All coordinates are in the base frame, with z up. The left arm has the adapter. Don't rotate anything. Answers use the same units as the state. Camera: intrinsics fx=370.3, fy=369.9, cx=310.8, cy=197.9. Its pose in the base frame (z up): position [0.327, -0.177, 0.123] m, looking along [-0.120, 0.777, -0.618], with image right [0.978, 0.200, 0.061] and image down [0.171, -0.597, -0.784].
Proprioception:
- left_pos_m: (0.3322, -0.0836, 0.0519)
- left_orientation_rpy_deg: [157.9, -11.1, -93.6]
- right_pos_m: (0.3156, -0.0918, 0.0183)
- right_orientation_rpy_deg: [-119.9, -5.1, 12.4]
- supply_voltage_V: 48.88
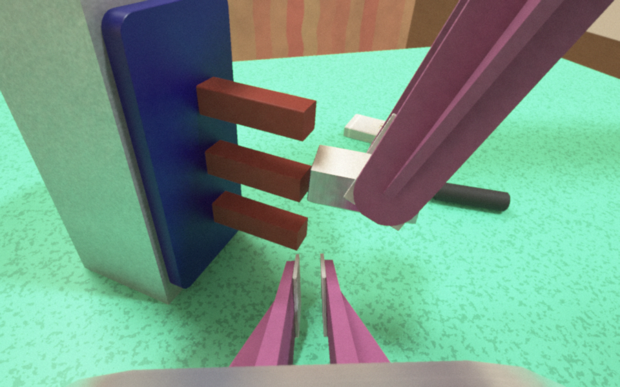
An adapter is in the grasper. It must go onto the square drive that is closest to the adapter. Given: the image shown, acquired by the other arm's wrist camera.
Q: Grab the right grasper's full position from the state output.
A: (0.3156, -0.0918, 0.0183)
